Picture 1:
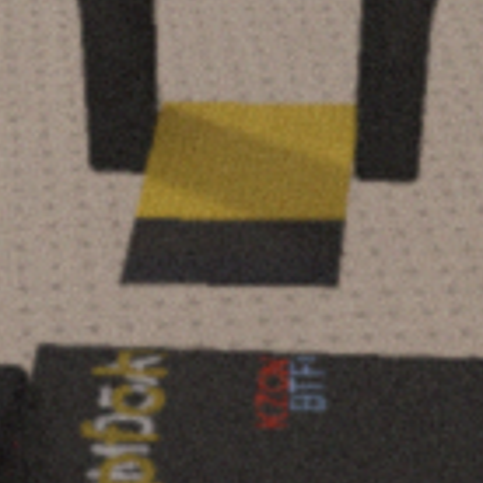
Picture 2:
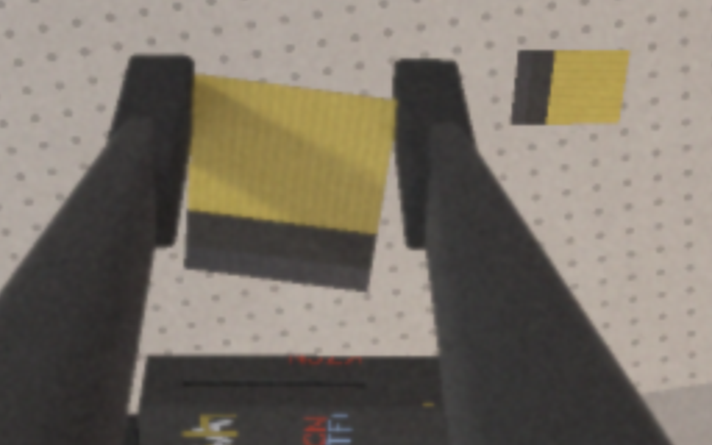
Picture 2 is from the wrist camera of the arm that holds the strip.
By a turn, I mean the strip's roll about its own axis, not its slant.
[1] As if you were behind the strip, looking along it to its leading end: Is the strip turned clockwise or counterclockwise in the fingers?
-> clockwise
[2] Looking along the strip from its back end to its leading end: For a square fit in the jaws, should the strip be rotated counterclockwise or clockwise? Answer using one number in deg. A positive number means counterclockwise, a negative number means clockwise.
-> 5.6
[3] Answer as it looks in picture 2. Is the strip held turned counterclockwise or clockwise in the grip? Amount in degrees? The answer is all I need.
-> clockwise, 5.6 degrees
